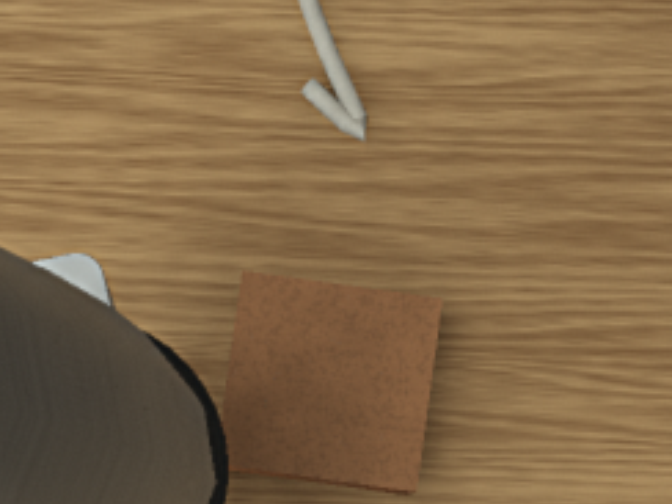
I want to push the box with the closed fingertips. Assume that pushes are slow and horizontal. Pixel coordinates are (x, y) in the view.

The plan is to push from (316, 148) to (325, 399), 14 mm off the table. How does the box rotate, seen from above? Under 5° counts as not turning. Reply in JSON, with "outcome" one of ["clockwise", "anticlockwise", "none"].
{"outcome": "none"}
